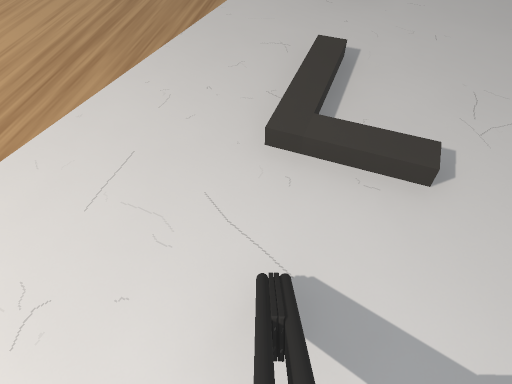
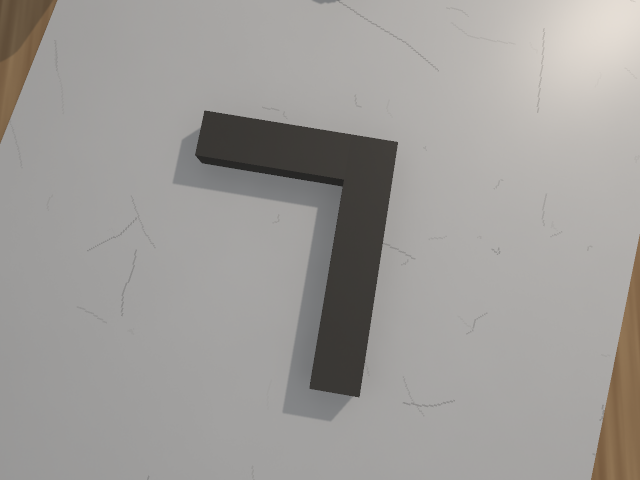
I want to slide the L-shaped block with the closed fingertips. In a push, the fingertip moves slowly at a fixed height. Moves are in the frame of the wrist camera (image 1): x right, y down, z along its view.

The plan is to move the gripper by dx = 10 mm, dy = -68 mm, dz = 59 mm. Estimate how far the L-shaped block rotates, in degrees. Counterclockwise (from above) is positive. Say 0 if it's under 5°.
-9

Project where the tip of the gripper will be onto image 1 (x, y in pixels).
(286, 127)

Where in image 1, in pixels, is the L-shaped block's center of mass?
(330, 106)

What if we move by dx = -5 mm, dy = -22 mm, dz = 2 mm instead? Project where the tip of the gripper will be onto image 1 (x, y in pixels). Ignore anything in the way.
(258, 226)

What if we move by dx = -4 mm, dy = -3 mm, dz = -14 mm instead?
(263, 290)

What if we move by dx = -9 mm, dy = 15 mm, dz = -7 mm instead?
(246, 338)
